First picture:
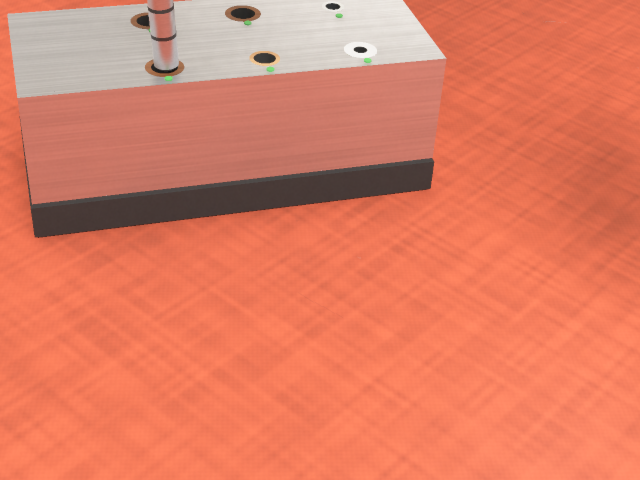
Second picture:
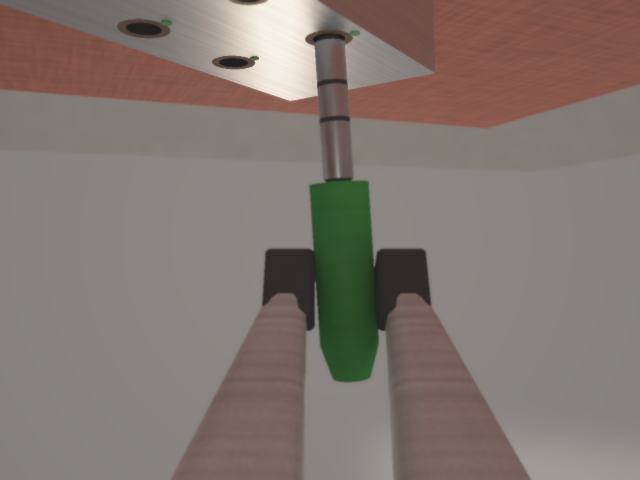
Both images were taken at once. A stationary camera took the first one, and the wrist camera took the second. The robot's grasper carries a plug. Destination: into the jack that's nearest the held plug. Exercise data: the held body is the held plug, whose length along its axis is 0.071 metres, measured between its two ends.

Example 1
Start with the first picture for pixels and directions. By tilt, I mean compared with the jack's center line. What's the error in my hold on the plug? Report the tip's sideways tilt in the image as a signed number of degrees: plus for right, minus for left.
3°
